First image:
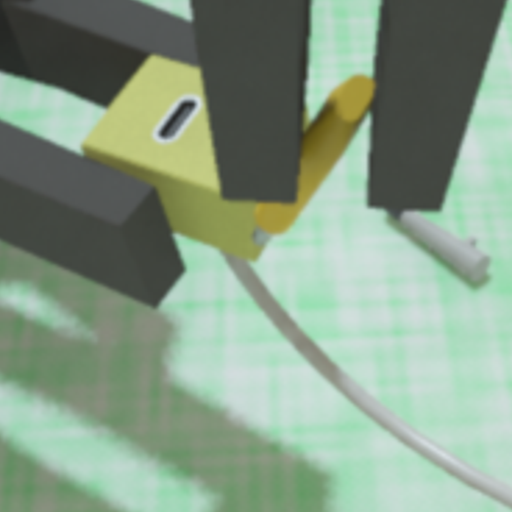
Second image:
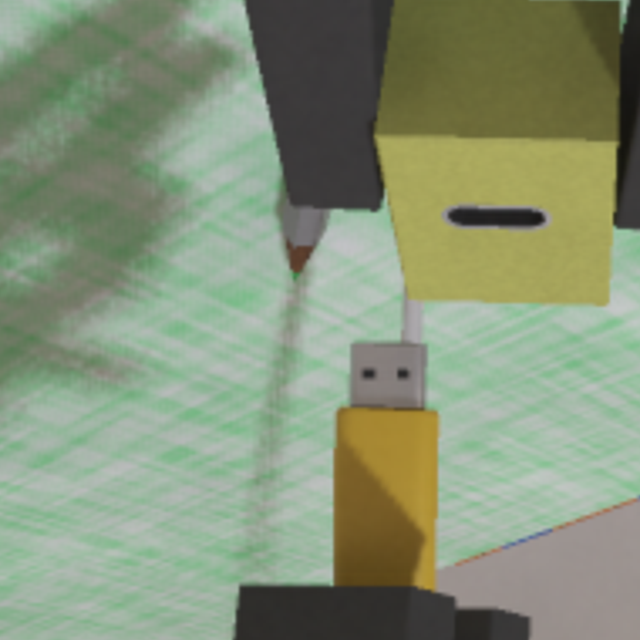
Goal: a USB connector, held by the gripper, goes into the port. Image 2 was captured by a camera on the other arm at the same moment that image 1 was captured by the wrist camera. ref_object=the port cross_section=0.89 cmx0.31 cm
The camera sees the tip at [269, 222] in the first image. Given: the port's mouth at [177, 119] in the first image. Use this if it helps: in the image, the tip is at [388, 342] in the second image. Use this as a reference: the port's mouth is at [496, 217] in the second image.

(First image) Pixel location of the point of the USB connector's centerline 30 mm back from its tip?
[338, 121]

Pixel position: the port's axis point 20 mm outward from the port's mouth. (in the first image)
[148, 23]

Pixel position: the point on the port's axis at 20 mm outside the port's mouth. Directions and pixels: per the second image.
[482, 418]

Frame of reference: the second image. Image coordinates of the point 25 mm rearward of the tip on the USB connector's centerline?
[384, 576]

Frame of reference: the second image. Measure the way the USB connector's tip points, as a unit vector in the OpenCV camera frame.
[0.04, -0.99, -0.10]

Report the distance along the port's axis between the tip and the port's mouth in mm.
1.1 mm

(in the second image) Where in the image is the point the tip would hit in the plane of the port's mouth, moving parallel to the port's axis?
[389, 333]

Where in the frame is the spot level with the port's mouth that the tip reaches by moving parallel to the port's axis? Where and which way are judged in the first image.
[270, 227]

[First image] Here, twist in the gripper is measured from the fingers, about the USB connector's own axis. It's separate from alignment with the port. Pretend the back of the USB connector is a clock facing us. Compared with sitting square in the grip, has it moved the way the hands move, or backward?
It has moved the way the hands move, 24°.

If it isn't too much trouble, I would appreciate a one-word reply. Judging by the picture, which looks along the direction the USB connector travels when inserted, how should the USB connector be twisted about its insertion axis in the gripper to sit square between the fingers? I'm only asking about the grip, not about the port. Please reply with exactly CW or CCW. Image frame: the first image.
CCW

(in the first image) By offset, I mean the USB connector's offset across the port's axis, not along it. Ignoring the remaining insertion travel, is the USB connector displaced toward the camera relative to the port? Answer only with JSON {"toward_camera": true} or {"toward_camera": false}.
{"toward_camera": true}

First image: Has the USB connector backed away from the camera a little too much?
No

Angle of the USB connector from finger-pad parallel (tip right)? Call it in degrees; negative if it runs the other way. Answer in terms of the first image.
-16

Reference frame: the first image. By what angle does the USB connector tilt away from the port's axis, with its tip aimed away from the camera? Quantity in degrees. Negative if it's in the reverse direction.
20

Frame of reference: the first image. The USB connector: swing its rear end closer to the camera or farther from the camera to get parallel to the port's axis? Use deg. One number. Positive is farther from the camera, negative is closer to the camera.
20

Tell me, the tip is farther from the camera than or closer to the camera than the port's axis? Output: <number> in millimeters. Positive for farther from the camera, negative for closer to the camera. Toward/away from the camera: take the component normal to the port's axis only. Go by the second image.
25.1
